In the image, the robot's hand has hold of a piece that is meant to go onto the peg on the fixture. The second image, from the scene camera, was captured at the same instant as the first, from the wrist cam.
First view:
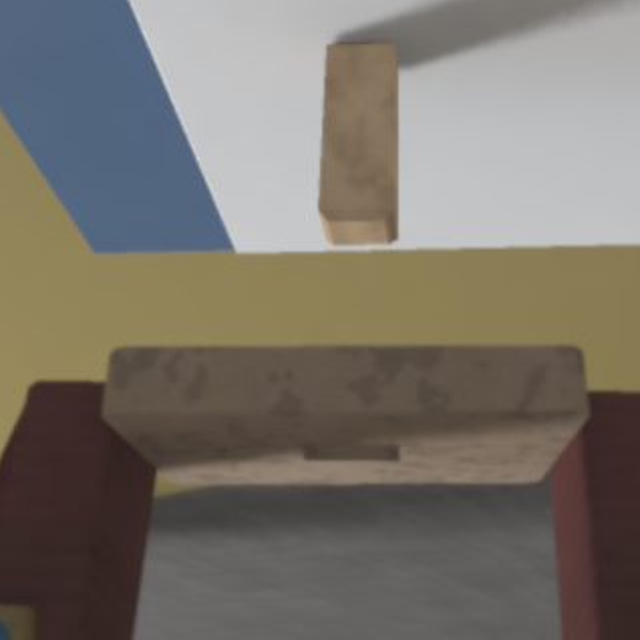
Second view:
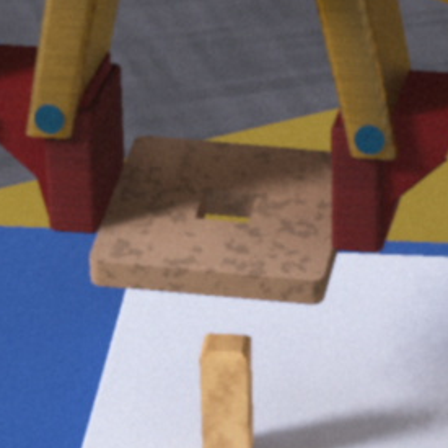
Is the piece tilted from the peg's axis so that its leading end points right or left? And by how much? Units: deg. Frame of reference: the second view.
0 degrees
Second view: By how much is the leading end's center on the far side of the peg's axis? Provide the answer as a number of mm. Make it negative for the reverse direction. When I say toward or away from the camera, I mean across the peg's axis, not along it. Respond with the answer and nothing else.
4.7
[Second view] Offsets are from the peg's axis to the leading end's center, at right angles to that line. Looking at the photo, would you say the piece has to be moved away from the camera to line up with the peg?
No
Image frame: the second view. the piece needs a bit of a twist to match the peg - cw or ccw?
ccw
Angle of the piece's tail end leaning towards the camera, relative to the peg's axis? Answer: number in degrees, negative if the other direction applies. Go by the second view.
6
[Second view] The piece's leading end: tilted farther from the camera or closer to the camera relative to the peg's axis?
farther
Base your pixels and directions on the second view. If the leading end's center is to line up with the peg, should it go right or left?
left
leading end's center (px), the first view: [351, 394]
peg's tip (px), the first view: [358, 233]
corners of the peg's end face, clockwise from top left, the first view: [327, 221], [384, 220], [389, 244], [334, 245]
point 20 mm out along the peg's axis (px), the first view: [353, 448]
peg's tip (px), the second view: [225, 342]
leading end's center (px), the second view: [227, 231]
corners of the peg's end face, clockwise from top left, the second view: [209, 332], [244, 334], [241, 352], [205, 350]
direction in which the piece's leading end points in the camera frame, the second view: [-0.02, 0.77, 0.64]
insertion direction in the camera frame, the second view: [-0.02, 0.83, 0.55]
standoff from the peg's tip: 16.9 mm
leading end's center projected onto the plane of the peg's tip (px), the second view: [229, 327]
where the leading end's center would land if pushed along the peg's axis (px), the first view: [356, 212]
